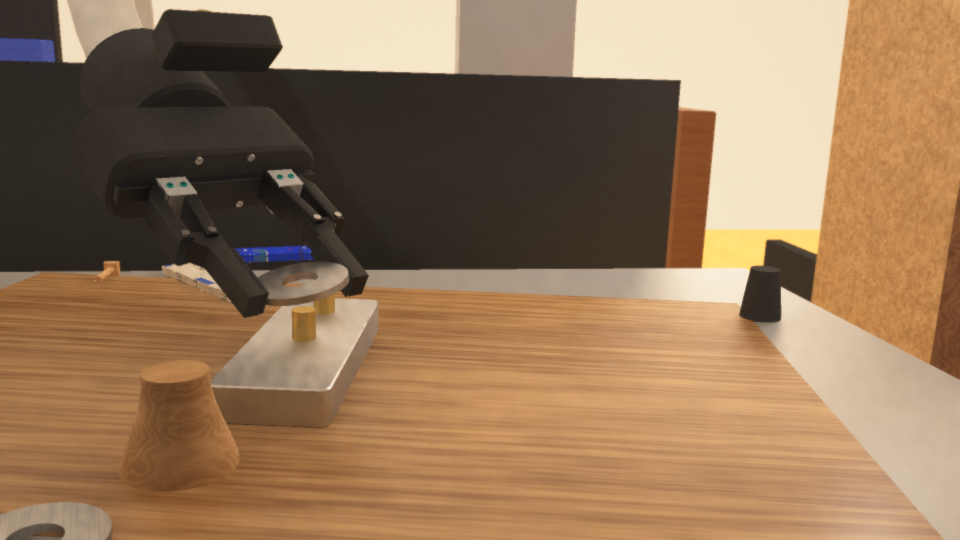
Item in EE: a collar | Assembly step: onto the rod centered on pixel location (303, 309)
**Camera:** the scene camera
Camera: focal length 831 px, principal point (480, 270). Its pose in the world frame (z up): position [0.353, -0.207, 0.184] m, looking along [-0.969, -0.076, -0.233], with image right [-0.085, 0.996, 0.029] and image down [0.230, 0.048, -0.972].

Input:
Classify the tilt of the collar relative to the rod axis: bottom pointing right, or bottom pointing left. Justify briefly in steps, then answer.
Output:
Bottom at (300, 286)
10 mm back along its center line: (297, 269)
If it were straight, that would be at (299, 268)
The difference has a component of 2.8 px left
At about 1.86 px/mm, that's 2.8 / 1.86 = 1.5 mm
Its tail end leans asin(1.5 / 10) = 9° that way, so its bottom points right
Answer: right
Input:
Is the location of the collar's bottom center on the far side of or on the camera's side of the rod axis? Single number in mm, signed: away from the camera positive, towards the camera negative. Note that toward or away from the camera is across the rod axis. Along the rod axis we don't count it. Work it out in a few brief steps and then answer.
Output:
Bottom at (300, 286), rod at (303, 309)
Gap along the axis ≈ 25.3 mm
Pushed straight on, it lands at (301, 330)
Its miss has a component of 20.5 px towards the camera
Scale that way ≈ 0.5 px/mm
Offset = 20.5 / 0.5 = 41.0 mm
Answer: -41.0
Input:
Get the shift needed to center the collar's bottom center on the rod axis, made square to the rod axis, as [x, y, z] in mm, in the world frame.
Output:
[-39.8, -10.4, 0.0]
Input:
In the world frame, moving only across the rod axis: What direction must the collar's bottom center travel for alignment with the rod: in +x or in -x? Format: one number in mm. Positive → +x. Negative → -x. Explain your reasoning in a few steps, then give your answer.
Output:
Move right ≈ 1.7 mm, along [-0.29, 0.96, 0.00]
Move away from the camera ≈ 41.1 mm, along [-0.96, -0.29, 0.00]
x: 1.7 × -0.29 + 41.1 × -0.96 = -39.9 mm
Answer: -39.9
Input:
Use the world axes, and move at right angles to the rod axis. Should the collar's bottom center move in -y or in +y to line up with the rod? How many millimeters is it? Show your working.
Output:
Move right ≈ 1.7 mm, along [-0.29, 0.96, 0.00]
Move away from the camera ≈ 41.1 mm, along [-0.96, -0.29, 0.00]
y: 1.7 × 0.96 + 41.1 × -0.29 = -10.3 mm
Answer: -y, 10.3 mm
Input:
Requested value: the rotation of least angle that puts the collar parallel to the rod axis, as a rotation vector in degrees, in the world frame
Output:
[-6, -8, 0]
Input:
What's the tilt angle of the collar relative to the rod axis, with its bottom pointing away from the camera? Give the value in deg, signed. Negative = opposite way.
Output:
6
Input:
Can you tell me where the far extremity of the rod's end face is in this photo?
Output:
(303, 306)
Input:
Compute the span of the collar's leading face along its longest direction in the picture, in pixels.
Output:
100 px
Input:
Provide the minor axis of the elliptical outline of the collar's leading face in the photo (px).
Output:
34 px
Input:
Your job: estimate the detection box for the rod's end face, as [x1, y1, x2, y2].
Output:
[291, 306, 315, 312]
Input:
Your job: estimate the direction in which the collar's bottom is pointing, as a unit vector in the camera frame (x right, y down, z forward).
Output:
[0.10, 0.93, 0.36]
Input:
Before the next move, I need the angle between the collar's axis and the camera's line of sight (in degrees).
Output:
70°
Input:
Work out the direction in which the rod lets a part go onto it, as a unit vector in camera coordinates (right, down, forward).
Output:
[-0.03, 0.97, 0.23]
